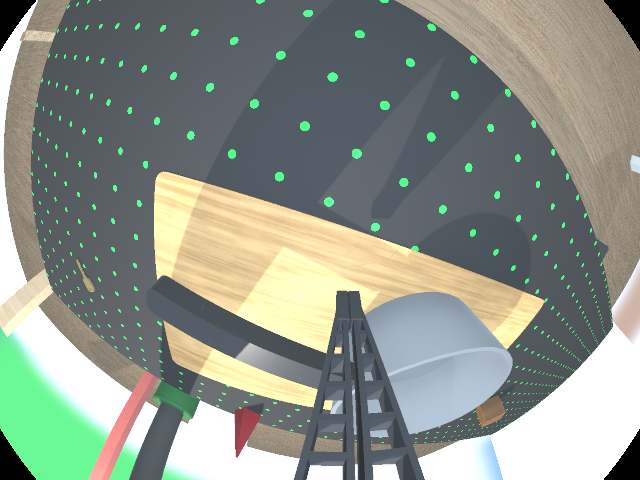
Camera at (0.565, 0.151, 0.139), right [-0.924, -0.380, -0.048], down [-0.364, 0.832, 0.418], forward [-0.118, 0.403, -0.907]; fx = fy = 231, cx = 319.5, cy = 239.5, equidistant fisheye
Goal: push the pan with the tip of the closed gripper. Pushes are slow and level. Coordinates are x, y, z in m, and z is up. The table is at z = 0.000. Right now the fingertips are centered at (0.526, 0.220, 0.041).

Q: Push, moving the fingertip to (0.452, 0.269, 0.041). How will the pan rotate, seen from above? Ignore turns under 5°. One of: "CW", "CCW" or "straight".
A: straight

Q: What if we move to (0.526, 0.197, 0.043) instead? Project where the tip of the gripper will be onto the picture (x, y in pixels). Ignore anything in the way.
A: (369, 265)

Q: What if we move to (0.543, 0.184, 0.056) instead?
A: (349, 242)
